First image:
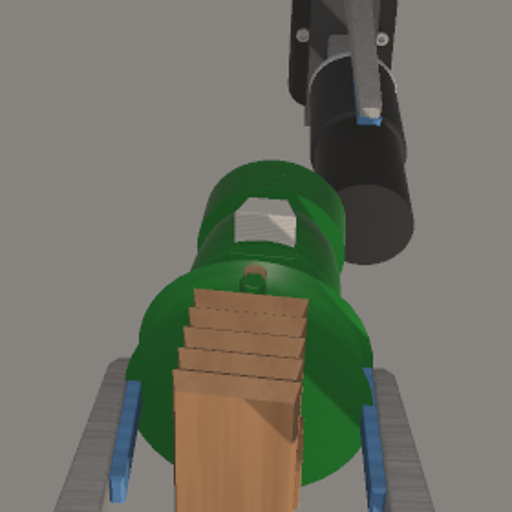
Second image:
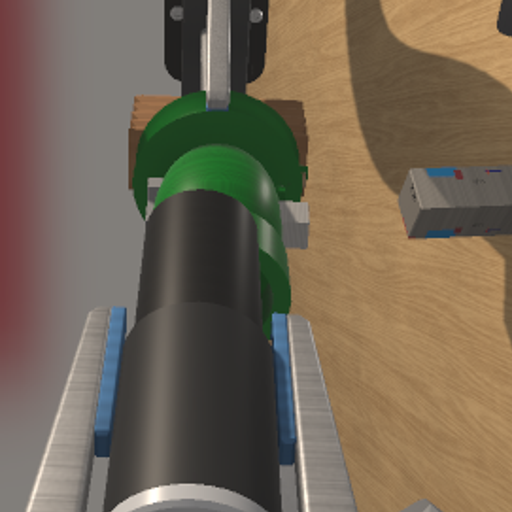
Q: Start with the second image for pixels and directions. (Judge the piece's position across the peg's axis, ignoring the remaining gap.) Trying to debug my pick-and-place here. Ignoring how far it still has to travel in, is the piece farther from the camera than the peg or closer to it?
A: Farther
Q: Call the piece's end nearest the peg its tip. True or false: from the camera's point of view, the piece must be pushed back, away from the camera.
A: False
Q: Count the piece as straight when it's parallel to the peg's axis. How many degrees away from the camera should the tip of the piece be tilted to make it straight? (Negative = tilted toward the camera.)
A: 3.3°
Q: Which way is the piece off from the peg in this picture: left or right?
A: right
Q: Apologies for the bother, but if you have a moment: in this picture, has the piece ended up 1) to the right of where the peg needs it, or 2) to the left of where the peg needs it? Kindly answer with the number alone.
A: 1
